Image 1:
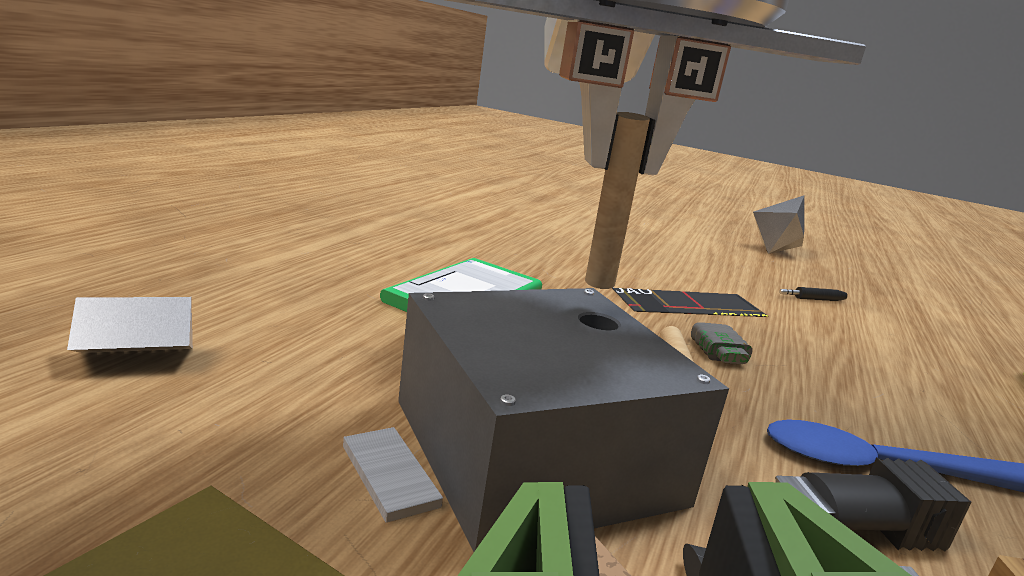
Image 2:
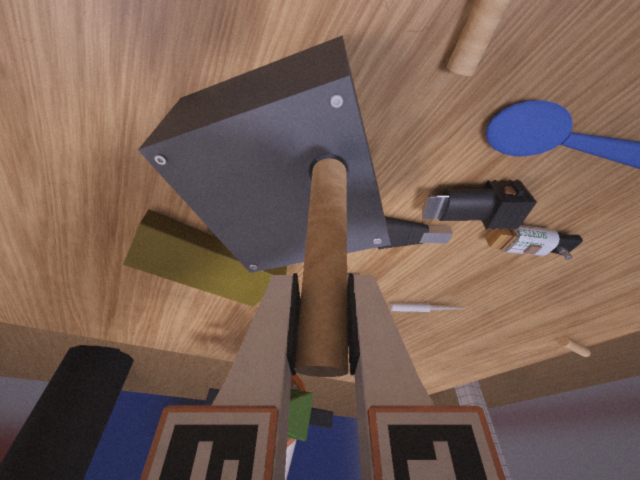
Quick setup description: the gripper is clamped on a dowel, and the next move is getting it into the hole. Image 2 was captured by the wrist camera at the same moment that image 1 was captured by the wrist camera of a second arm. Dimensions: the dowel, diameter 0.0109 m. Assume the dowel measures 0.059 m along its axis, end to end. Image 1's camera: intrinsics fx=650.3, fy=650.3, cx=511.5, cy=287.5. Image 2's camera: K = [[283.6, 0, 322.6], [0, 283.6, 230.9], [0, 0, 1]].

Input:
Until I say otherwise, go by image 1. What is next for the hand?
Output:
Swing the dowel's rear end 6 deg away from the camera, pivoting on its tip. Move the dowel 2.6 mm right and 7.6 mm towards the camera. Then push it straight in.
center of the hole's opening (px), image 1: (599, 320)
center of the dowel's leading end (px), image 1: (600, 282)
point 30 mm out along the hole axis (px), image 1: (616, 239)
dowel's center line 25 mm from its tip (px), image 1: (612, 216)
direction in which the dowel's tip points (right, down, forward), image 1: [-0.11, 0.89, 0.45]
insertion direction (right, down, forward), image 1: [-0.14, 0.93, 0.35]
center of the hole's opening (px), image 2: (329, 171)
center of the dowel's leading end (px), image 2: (329, 172)
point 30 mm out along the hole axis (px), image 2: (330, 230)
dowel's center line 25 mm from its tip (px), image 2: (326, 234)
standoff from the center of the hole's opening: 11.6 mm
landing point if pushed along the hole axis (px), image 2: (328, 152)
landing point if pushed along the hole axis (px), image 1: (593, 311)
